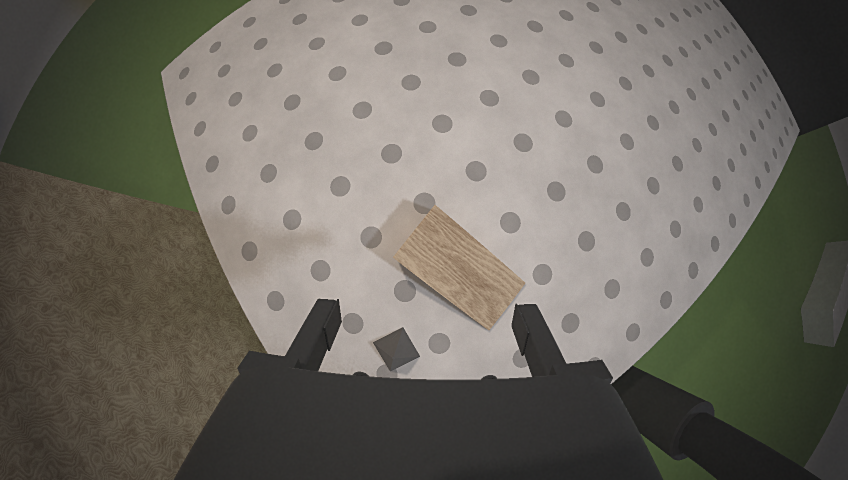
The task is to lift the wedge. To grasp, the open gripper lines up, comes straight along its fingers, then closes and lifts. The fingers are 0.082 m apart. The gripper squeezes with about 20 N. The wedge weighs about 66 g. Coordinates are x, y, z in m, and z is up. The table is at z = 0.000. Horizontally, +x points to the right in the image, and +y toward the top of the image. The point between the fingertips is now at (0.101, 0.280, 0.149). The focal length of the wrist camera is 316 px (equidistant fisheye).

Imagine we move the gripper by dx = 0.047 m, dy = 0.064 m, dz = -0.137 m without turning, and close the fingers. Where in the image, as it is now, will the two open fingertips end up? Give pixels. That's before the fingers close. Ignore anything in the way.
(434, 216) and (522, 219)

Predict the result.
A finger hits the wedge on the way in.
